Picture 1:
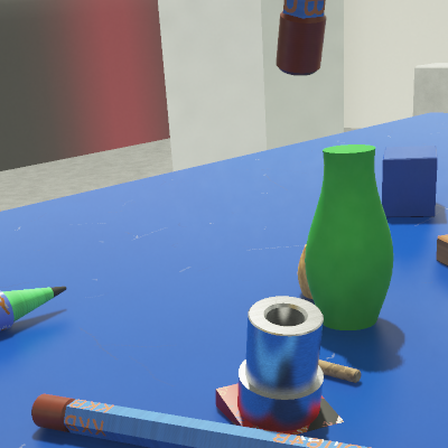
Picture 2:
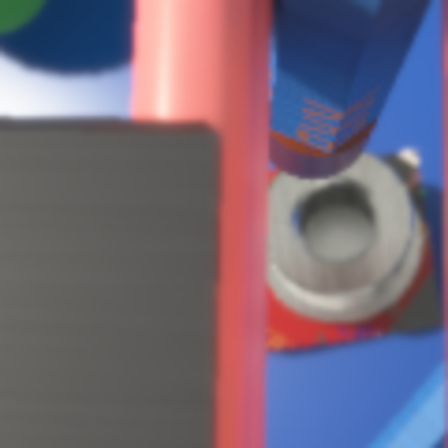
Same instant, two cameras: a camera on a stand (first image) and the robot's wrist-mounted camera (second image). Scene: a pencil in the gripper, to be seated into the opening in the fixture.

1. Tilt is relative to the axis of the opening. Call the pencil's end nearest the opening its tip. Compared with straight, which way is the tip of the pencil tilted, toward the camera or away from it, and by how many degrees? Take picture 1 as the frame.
Away from the camera, 5°
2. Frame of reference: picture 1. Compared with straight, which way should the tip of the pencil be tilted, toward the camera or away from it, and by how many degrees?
Toward the camera, 5°
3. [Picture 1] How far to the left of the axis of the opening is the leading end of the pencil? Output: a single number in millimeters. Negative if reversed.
1.8
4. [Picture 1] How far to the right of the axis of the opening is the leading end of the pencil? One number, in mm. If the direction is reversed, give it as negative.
-1.8
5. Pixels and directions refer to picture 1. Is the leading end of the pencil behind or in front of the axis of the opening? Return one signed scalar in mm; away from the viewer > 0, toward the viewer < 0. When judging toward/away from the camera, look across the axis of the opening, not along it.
0.8
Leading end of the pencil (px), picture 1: (297, 69)
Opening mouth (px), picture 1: (285, 314)
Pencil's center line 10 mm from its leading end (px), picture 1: (302, 25)
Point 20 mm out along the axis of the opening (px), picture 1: (290, 252)
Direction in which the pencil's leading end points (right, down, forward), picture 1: [-0.04, 0.74, 0.67]
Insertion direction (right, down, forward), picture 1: [-0.01, 0.80, 0.60]
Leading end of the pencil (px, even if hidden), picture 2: (311, 125)
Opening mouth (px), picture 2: (336, 220)
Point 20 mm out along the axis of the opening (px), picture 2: (334, 197)
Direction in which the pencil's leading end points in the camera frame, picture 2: [-0.07, 0.34, 0.94]
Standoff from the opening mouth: 68.2 mm
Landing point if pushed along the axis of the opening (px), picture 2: (327, 229)
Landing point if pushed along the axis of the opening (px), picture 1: (279, 312)
